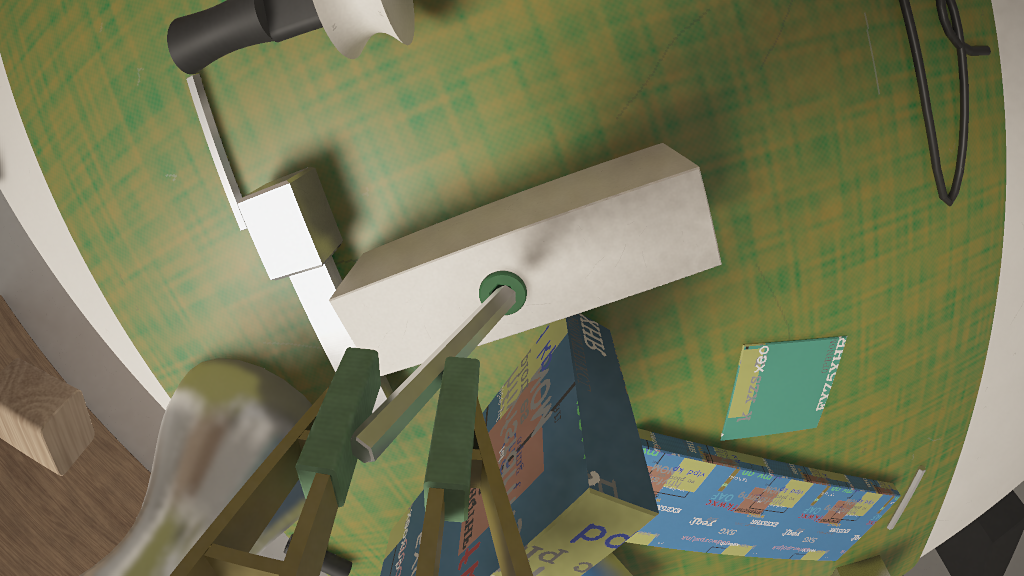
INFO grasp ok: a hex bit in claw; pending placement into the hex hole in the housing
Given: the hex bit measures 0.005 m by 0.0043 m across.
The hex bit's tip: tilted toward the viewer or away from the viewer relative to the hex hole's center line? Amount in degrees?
toward, 2°
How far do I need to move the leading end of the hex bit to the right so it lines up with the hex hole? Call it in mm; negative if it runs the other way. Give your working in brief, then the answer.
Tip at (506,295), hex hole at (502,295)
Gap along the axis ≈ 7.9 mm
Pushed straight in, it lands at (507,279)
Its miss has a component of 3.8 px to the right
Scale that way ≈ 4.36 px/mm
Offset = 3.8 / 4.36 = 0.9 mm
Answer: -0.9
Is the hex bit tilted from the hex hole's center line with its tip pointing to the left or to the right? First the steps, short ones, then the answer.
Tip at (506,295)
50 mm back along its center line: (365,445)
If it were straight, that would be at (495,469)
The difference has a component of 135.2 px to the left
At about 7.43 px/mm, that's 135.2 / 7.43 = 18.2 mm
Its rear end leans asin(18.2 / 50) = 21° that way, so its tip points to the right
Answer: right
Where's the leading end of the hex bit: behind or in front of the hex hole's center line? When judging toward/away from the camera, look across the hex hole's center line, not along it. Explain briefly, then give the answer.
Tip at (506,295), hex hole at (502,295)
Gap along the axis ≈ 7.9 mm
Pushed straight in, it lands at (507,279)
Its miss has a component of 16.4 px toward the viewer
Scale that way ≈ 3.92 px/mm
Offset = 16.4 / 3.92 = 4.2 mm
Answer: in front
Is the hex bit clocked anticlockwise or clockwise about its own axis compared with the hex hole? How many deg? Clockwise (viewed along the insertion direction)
clockwise, 18°
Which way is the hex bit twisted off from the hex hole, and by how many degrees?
Clockwise, 18°
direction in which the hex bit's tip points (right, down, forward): [0.38, -0.41, 0.83]
